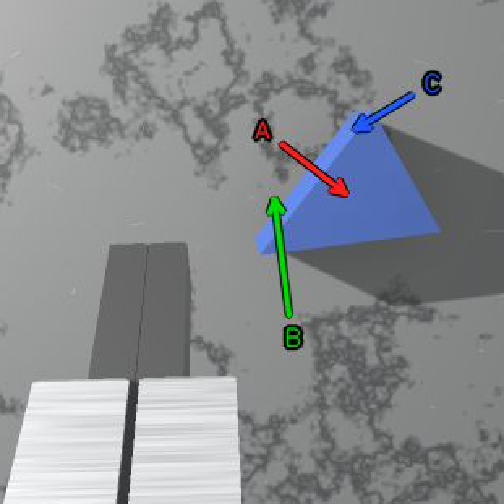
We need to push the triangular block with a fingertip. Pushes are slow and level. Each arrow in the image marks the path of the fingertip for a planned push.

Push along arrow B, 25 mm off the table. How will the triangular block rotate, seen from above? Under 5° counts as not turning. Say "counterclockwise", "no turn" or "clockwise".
clockwise

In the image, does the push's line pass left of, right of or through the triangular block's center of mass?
Left of it

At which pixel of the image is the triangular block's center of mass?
(348, 194)

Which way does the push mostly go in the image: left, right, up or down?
up

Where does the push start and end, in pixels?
From (289, 315) to (274, 199)
